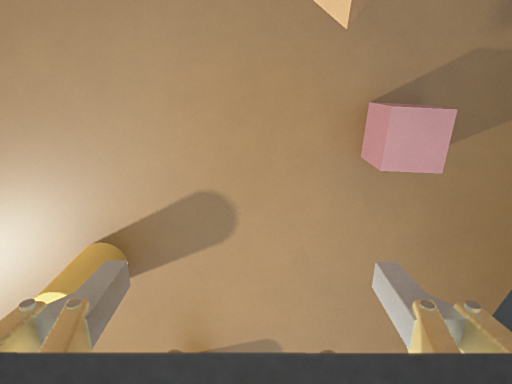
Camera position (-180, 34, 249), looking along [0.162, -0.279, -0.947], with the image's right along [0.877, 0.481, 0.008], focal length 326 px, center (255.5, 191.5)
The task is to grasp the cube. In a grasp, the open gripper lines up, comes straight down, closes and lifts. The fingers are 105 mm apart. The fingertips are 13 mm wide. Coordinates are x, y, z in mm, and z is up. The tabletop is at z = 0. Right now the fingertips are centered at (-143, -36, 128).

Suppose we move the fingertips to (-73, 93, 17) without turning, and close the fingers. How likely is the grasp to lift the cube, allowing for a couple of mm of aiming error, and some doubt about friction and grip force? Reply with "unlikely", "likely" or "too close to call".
unlikely

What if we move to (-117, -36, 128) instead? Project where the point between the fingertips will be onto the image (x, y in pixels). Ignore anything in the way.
(304, 299)

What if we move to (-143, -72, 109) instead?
(218, 305)

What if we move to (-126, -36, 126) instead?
(285, 286)

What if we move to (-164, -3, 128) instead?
(244, 188)

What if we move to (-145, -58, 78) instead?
(231, 253)

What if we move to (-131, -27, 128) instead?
(286, 271)

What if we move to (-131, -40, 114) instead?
(269, 275)

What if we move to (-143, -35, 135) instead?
(252, 282)
